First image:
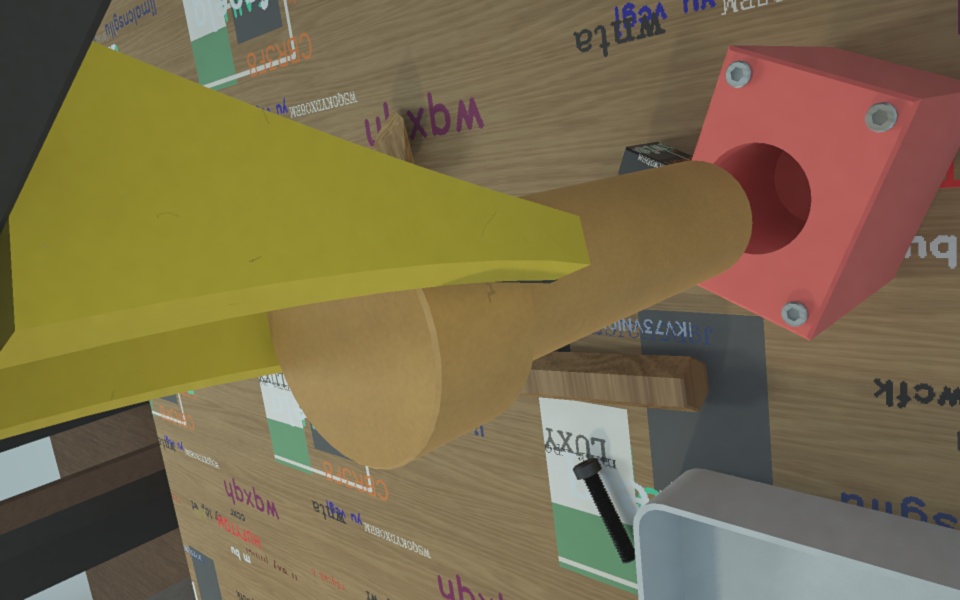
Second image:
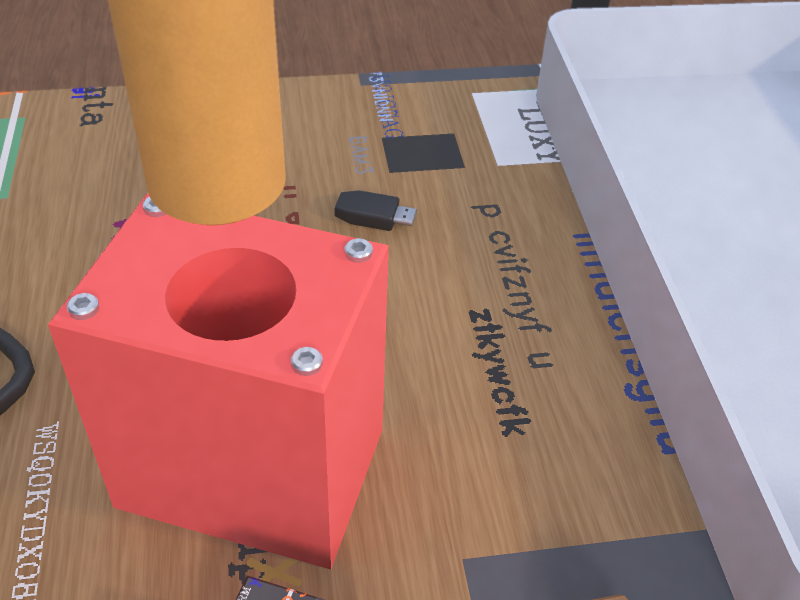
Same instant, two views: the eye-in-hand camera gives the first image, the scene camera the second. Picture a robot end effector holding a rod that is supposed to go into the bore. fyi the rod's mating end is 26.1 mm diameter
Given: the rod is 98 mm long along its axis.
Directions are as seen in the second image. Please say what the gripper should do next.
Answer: It's lined up and straight, so push it straight in.
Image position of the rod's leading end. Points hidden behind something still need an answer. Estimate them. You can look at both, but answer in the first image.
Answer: (698, 218)
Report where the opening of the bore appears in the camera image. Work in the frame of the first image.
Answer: (753, 199)
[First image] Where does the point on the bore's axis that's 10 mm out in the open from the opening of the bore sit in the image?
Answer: (736, 205)
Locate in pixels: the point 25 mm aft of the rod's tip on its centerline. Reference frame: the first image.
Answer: (639, 238)
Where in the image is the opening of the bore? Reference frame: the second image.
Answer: (231, 292)
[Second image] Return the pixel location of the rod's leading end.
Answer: (218, 187)
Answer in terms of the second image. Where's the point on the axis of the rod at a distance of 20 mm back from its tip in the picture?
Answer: (205, 98)
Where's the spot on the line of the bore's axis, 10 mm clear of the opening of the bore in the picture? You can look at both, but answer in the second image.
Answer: (226, 258)
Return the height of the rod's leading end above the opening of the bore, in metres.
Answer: 0.0288
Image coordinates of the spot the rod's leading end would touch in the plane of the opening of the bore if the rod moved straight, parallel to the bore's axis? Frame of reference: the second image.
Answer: (232, 292)
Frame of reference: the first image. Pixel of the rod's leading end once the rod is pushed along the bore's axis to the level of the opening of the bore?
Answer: (753, 200)
